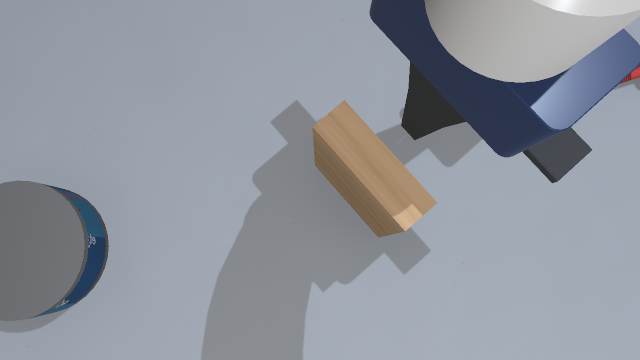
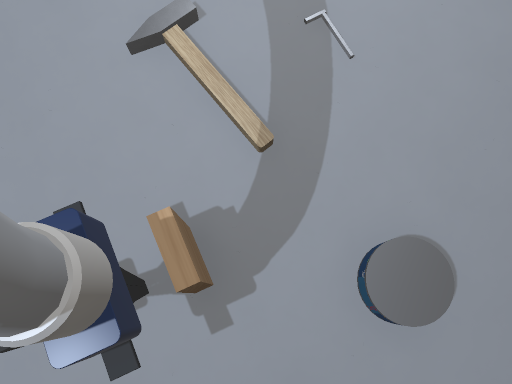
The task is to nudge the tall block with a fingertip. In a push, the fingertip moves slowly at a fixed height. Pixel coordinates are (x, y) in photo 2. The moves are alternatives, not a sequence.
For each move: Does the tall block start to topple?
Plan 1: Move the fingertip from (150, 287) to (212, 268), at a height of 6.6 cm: Yes
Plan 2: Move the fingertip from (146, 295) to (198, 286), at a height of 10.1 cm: Yes
